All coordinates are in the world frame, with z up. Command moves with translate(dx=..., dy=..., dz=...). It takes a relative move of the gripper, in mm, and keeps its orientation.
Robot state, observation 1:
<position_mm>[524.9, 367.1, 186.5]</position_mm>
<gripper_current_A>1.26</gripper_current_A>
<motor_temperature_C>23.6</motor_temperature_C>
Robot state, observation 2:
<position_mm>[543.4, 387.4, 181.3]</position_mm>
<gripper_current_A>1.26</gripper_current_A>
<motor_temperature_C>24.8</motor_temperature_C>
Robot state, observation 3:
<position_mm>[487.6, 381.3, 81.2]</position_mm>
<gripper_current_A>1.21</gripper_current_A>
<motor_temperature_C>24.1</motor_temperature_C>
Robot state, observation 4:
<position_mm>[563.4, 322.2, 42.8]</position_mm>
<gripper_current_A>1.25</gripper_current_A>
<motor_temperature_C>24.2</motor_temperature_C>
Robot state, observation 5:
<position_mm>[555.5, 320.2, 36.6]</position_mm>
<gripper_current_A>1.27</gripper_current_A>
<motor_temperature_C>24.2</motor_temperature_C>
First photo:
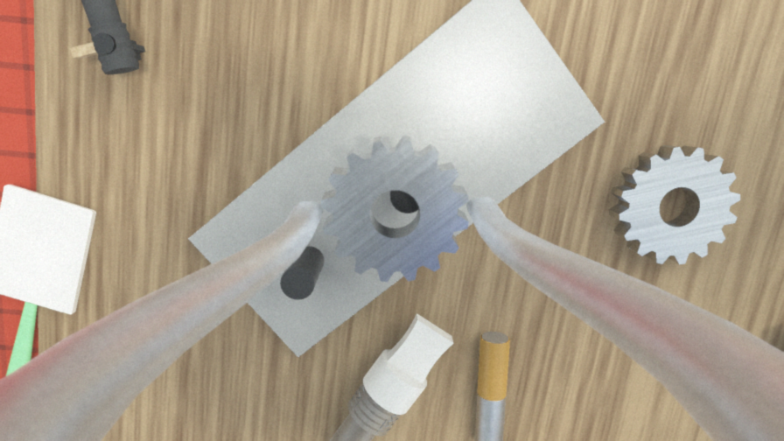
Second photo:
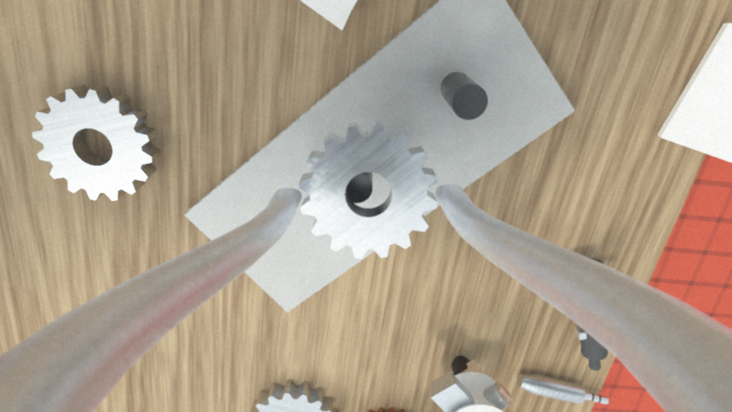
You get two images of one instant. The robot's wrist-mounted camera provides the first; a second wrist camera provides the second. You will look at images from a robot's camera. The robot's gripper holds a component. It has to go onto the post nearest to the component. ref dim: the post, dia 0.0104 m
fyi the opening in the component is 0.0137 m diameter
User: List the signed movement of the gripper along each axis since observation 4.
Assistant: [-7.9, -2.0, -6.2]
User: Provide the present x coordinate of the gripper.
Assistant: 555.5 mm
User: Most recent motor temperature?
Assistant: 24.2 C
